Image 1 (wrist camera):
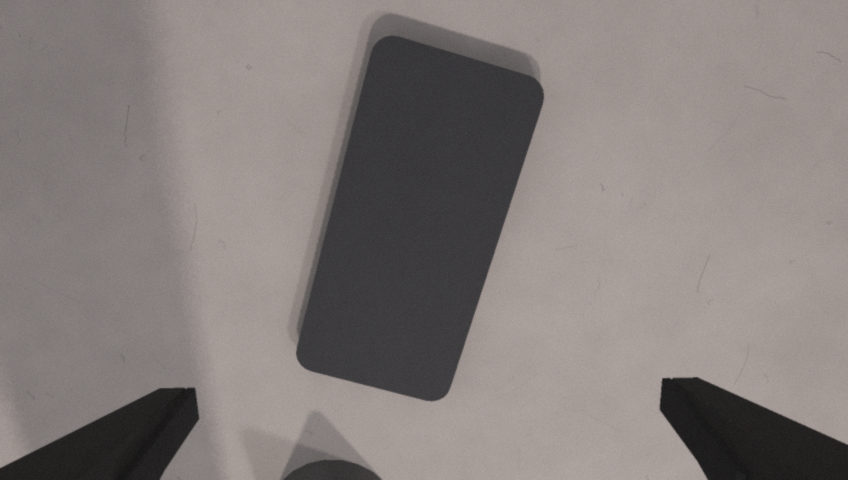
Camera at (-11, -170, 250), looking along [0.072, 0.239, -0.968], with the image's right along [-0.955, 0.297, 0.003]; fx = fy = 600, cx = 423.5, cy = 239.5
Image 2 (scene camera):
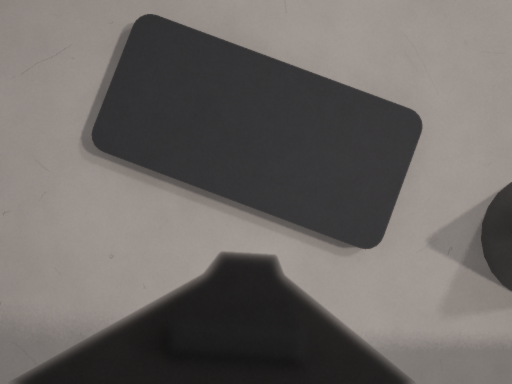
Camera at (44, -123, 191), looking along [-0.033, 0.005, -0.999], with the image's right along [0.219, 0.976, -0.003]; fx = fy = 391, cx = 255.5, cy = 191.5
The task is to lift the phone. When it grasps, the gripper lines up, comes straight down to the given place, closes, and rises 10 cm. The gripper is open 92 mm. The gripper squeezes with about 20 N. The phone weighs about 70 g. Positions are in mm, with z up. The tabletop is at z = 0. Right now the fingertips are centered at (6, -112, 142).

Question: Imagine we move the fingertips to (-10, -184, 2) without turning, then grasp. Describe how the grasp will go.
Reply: A finger catches its edge, and pushes it aside.

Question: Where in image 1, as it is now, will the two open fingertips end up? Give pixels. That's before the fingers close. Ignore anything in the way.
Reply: (292, 55) and (526, 50)

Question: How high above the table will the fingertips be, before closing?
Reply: 2 mm
